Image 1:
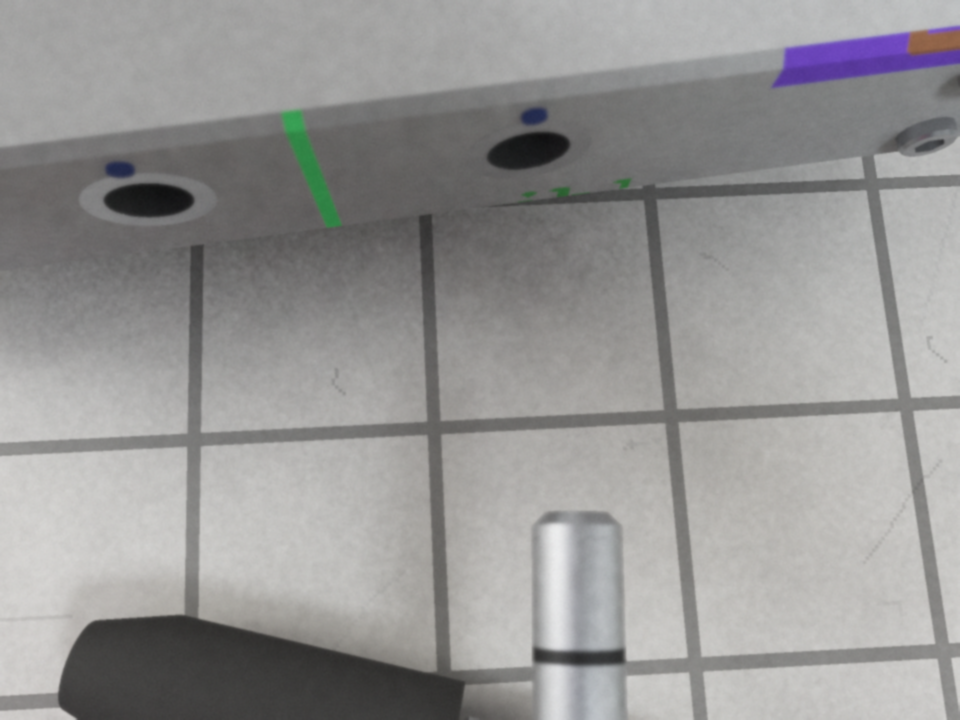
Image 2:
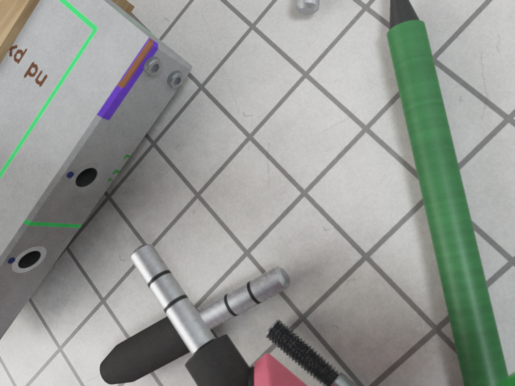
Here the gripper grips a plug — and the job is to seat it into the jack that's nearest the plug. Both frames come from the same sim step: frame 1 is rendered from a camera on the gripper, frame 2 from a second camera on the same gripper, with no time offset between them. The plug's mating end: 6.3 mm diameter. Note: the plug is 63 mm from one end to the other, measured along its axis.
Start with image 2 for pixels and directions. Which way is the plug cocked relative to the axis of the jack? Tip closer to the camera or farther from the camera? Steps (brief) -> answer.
Tip at (140, 249)
30 mm back along its center line: (206, 350)
If it were straight, that would be at (219, 336)
The difference has a component of 1.7 px farther from the camera
At about 1.0 px/mm, that's 1.7 / 1.0 = 1.7 mm
Its tail end leans asin(1.7 / 30) = 3° that way, so its tip points closer to the camera
So: Closer

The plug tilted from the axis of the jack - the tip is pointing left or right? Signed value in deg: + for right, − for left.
8

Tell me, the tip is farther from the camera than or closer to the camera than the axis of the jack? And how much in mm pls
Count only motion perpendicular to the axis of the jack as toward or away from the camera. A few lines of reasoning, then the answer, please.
Image 2: tip at (140, 249), jack at (86, 177)
Image 1: tip at (576, 512), jack at (528, 150)
Let g be the gap along the axis, d the offset away from image 2's camera, and s the offset to the right in image 2
s ≈ -2.4 mm
In image 2 it looks 22.0 mm out along the axis: 0.8 g + 0.6 d + 0.01 s = 22.0
In image 1 it looks -0.9 mm across the axis (right is positive): -0.55 d + 0.83 s = -0.9
Solving: g = 29.0 mm, d = -2.0 mm
So: Closer, 2.0 mm

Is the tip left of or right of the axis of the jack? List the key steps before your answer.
Tip at (140, 249), jack at (86, 177)
Gap along the axis ≈ 28.9 mm
Pushed straight in, it lands at (76, 179)
Its miss has a component of 9.1 px left
Scale that way ≈ 3.74 px/mm
Offset = 9.1 / 3.74 = 2.4 mm
So: Left

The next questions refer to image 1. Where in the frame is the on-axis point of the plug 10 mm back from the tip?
(578, 661)

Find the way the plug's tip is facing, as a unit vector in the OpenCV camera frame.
[0.01, -0.98, 0.22]

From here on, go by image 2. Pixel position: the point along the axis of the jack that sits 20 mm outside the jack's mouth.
(129, 223)

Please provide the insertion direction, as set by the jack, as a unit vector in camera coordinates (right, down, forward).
[-0.69, -0.62, 0.37]

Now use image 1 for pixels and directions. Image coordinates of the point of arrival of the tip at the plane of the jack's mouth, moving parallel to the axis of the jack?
(514, 136)

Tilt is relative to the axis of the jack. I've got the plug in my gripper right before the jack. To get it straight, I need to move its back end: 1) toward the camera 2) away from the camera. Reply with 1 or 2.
2

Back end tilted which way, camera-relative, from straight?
Toward the camera.
